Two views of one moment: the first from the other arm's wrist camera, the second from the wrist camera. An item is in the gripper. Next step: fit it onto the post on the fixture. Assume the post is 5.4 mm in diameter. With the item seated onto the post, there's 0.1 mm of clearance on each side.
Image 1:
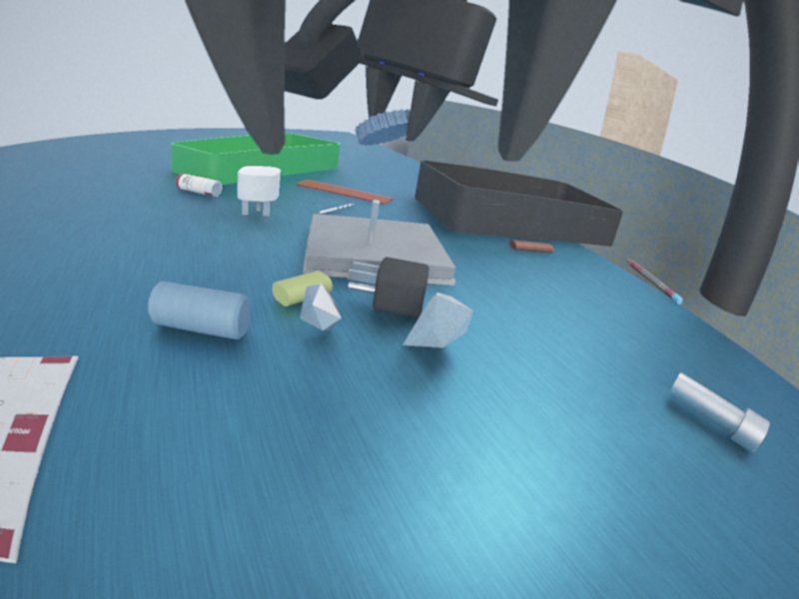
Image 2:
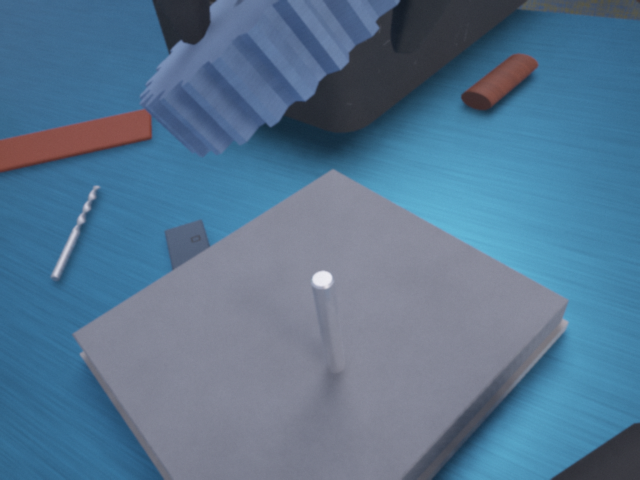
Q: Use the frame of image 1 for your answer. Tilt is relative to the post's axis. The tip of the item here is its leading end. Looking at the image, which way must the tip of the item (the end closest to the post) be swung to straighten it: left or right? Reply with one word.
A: left
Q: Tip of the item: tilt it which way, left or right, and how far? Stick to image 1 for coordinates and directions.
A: 24° to the left
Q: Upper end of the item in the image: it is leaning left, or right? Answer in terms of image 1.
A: left
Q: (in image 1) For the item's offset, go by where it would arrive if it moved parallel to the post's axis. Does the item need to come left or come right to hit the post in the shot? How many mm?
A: Left, 2.2 mm
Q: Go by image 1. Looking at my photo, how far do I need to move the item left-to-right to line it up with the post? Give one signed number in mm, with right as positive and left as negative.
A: -2.2 mm
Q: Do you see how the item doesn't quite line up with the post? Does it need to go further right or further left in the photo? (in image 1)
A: It needs to go further left.
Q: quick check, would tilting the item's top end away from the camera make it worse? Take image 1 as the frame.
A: yes
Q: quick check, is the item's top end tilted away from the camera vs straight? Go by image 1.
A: yes
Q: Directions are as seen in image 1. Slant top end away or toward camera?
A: toward
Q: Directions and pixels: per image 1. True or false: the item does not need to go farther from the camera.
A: True
